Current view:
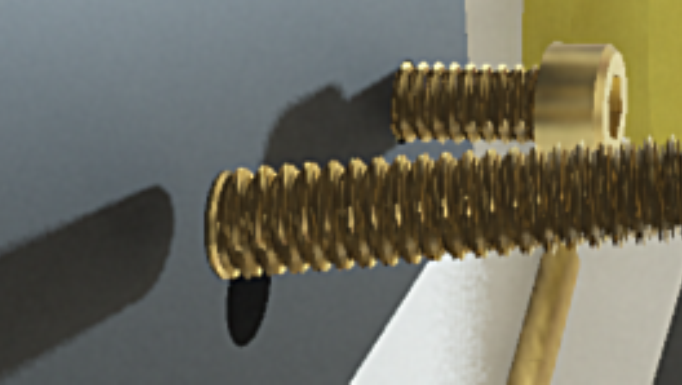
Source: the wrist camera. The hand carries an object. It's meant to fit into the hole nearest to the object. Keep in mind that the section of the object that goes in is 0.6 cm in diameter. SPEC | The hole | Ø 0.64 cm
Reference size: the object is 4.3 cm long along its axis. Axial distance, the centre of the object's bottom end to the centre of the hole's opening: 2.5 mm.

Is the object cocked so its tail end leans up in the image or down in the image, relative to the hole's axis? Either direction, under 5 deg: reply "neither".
up

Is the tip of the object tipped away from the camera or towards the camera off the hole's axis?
towards

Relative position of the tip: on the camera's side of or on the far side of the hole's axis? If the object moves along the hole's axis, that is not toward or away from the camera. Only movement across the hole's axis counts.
camera's side

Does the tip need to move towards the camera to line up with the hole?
no

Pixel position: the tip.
(220, 224)

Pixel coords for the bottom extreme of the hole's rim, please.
(241, 347)

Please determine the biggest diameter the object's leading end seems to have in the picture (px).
108 px

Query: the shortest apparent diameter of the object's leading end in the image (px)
35 px

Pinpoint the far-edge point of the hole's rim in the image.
(270, 290)

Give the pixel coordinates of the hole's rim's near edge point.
(227, 291)

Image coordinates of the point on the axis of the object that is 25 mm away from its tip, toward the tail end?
(670, 188)

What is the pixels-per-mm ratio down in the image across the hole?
17.6

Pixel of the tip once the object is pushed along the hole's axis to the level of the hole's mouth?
(177, 222)

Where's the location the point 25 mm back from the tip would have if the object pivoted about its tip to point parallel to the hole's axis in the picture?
(664, 238)
